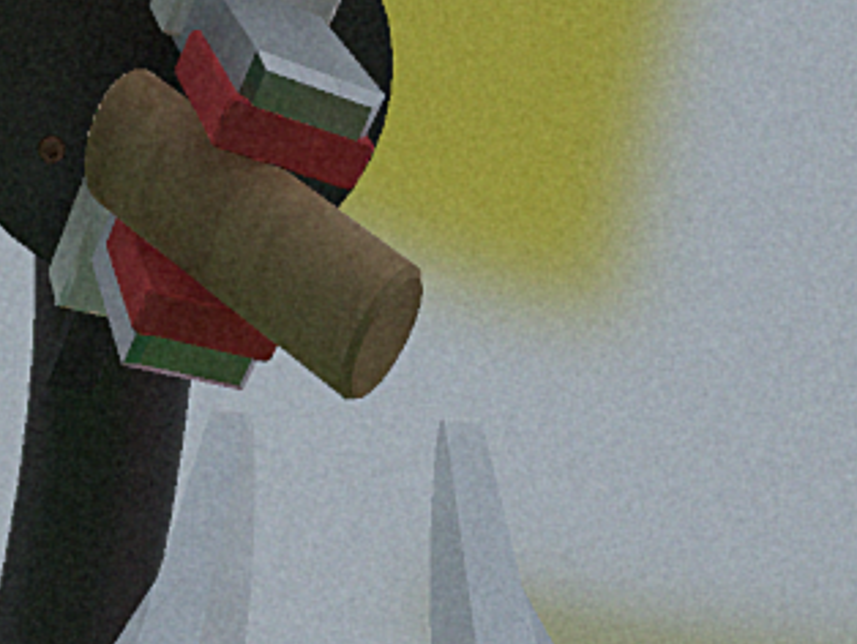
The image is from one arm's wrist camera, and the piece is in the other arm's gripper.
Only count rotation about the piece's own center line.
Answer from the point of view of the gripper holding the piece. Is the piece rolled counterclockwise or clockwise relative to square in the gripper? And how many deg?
16° clockwise

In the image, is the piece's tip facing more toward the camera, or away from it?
toward

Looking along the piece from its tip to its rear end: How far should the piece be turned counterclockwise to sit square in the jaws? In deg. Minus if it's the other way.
-16

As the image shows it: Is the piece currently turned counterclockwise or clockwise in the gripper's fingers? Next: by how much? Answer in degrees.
16° counterclockwise
